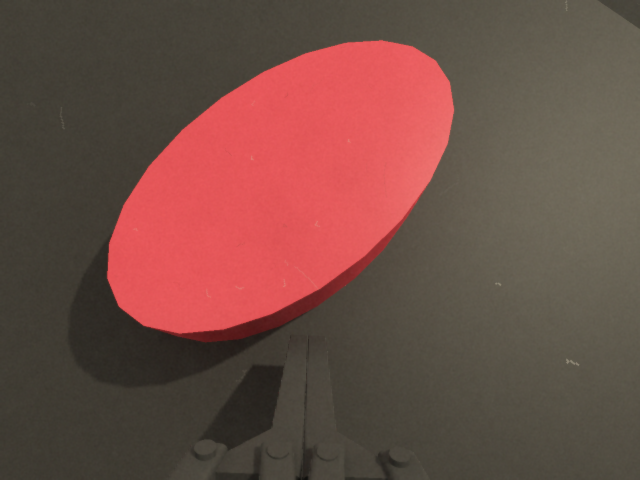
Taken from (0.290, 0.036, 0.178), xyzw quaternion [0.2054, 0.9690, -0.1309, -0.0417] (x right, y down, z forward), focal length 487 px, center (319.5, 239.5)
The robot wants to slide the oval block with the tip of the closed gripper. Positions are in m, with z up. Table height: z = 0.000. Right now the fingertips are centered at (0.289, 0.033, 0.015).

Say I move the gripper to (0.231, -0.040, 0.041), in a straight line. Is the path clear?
No
